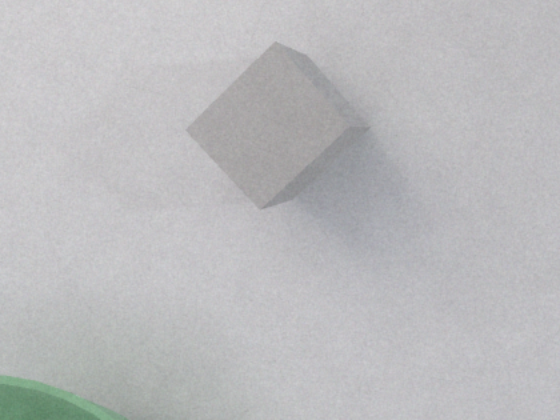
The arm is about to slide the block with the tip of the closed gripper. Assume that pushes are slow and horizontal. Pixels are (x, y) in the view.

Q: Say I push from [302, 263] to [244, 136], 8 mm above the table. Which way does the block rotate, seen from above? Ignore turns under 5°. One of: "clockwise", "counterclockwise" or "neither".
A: clockwise
